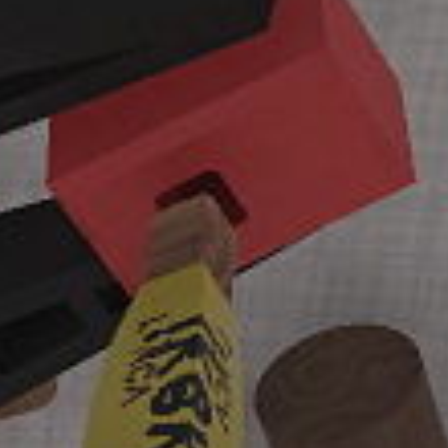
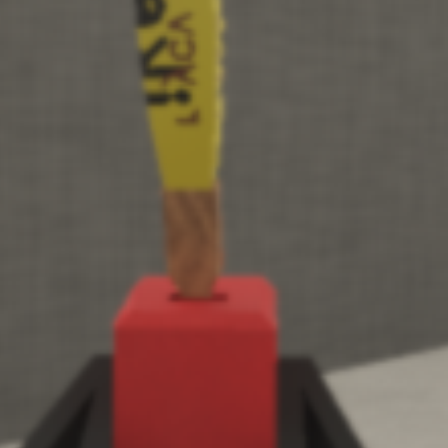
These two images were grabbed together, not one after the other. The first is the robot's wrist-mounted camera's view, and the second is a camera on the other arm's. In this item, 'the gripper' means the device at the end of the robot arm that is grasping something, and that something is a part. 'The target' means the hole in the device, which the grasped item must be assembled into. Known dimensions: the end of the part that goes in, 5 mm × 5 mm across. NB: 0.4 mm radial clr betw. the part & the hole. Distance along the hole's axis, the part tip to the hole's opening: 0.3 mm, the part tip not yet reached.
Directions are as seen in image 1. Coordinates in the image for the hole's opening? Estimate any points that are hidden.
(201, 208)
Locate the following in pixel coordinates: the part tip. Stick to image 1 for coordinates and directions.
(199, 210)
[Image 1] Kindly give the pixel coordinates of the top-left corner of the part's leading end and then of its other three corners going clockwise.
(176, 203), (206, 192), (222, 218), (191, 229)
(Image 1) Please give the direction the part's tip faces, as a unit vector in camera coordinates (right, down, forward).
[0.00, -0.53, 0.85]
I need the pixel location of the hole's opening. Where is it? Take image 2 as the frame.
(198, 297)
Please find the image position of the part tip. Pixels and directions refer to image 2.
(197, 294)
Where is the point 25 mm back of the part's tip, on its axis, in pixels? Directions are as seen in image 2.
(181, 26)
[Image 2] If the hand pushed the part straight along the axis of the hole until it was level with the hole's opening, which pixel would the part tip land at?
(197, 297)
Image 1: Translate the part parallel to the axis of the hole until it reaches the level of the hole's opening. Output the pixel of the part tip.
(199, 208)
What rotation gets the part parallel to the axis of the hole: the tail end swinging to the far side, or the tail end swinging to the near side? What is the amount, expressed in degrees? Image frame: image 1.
0°
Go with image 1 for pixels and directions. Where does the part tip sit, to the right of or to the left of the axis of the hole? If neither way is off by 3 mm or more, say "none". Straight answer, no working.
none
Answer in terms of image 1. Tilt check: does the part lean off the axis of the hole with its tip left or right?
Right
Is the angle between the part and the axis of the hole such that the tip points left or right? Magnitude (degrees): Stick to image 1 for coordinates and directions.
Right, 6°
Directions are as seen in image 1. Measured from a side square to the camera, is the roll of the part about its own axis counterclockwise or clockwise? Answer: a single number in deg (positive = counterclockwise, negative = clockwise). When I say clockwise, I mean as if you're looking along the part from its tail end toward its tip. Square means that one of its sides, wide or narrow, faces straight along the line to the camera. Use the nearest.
34
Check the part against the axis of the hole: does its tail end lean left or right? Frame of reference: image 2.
Left
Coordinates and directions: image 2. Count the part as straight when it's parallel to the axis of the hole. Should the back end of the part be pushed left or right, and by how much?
Right, 3°
